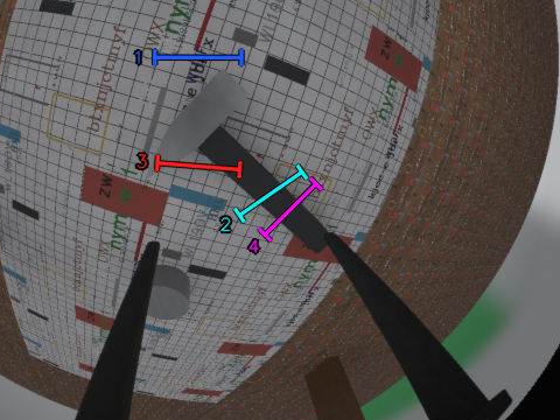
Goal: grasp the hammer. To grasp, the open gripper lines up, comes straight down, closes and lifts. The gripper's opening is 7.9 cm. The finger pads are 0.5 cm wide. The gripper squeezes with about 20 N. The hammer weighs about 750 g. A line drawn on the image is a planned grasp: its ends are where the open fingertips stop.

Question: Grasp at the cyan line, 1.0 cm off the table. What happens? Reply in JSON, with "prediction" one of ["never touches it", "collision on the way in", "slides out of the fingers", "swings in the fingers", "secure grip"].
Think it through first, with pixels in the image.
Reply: Open fingertips: [239, 215] and [301, 171]
Way in: clear.
The fingers overlap it by 1.3 cm from their tips.
Width at the pads: 2.7 cm
Once gripped, the pads press on it about 10° from head-on.
Weight: about 750 g
Center of mass: [205, 128], 9.6 cm horizontally from the middle of where it's gripped
That's more twist than the pads can resist.
Answer: {"prediction": "swings in the fingers"}
